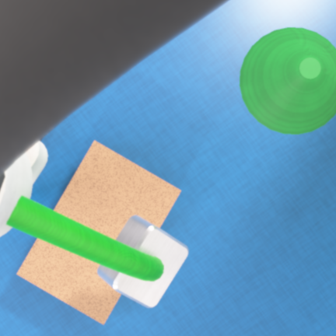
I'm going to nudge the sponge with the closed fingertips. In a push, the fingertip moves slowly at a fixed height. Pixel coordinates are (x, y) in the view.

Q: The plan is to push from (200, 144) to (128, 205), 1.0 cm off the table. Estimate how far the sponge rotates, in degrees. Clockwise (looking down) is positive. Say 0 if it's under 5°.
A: 0
